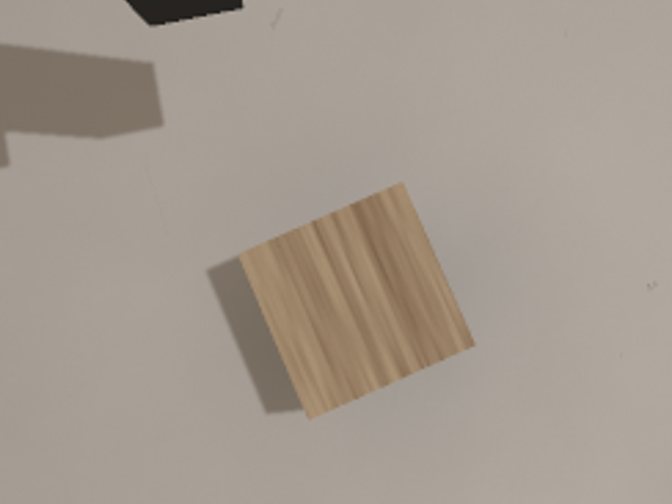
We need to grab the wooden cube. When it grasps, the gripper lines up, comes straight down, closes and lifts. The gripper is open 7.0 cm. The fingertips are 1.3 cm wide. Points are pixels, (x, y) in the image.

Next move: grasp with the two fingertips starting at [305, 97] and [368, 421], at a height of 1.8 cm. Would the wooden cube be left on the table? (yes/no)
no
